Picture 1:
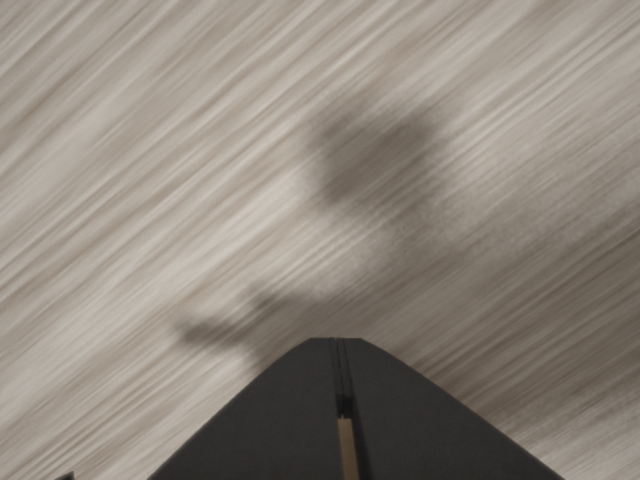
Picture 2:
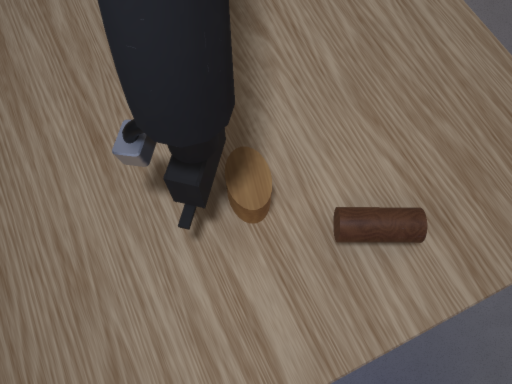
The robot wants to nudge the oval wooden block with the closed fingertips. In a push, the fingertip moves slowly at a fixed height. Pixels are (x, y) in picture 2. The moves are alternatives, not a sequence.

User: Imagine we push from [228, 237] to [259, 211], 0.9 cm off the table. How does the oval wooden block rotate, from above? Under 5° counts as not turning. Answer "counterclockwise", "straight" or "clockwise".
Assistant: counterclockwise

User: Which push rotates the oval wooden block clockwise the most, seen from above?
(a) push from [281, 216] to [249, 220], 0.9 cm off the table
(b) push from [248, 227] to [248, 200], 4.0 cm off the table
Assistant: (a)
